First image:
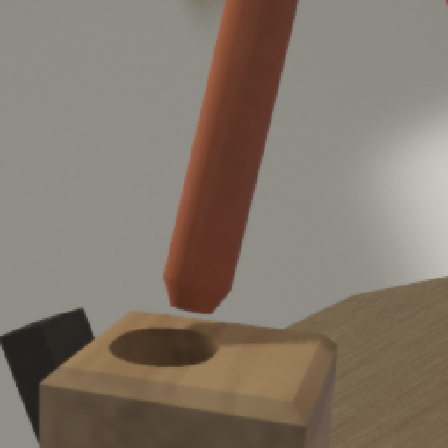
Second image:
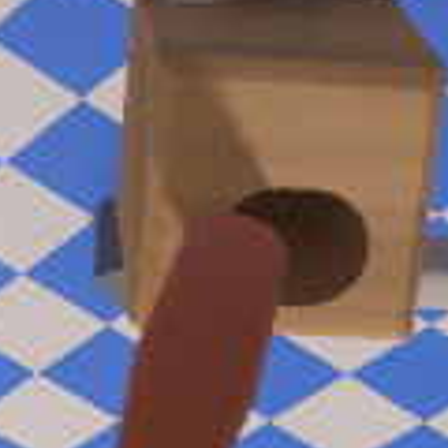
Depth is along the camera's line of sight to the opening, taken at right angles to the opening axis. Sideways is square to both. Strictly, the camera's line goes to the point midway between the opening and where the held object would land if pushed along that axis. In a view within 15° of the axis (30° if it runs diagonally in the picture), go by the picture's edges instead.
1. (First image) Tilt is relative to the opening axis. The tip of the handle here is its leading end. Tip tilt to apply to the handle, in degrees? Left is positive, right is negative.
-10°
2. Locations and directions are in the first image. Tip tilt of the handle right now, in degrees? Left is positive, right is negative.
+10°
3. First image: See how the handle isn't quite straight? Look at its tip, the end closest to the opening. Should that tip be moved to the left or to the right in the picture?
Right
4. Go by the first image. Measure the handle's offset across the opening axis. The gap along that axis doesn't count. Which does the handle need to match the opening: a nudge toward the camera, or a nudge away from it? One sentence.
It needs a nudge toward the camera.
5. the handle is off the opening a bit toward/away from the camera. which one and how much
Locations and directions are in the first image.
away, 6 mm
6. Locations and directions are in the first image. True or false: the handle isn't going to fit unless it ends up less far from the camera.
True
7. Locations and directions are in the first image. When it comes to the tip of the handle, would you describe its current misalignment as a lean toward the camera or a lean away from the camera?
Toward
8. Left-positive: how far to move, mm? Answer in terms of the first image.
4 mm
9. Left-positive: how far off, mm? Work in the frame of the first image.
-4 mm
